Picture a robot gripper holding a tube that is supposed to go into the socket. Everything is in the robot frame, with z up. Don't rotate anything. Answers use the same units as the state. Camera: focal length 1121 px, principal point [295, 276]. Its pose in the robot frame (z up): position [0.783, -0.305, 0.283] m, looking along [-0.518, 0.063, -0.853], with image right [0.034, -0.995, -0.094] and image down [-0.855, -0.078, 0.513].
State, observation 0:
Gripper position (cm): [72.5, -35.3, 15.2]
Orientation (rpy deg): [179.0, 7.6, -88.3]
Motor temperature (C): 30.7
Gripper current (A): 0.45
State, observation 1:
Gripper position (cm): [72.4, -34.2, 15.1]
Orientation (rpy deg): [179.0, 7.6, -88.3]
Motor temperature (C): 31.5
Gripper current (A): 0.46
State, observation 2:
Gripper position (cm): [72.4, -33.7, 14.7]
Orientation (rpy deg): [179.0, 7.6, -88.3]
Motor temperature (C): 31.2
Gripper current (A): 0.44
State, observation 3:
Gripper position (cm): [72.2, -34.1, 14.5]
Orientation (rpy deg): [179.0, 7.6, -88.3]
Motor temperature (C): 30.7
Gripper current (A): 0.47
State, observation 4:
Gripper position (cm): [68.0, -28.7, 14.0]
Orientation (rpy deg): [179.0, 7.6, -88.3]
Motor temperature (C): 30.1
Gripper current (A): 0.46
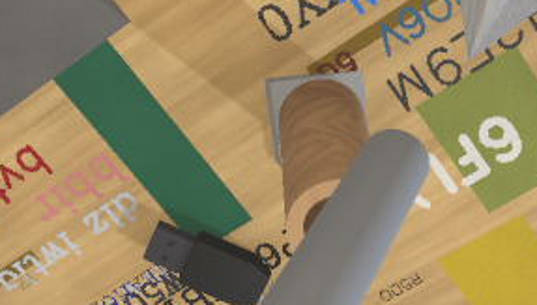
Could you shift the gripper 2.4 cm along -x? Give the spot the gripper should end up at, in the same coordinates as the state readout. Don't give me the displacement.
[65.6, -28.7, 14.0]
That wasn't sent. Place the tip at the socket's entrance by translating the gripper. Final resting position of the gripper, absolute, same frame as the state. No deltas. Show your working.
Now at [68.0, -28.7, 14.0]
Move by [-1.7, 1.1, -0.1]
x: 68.0 - 1.7 = 66.3
y: -28.7 + 1.1 = -27.6
z: 14.0 - 0.1 = 13.9
=> [66.3, -27.6, 13.9]
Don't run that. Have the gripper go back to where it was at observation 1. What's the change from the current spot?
[4.4, -5.5, 1.1]
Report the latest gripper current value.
0.46 A
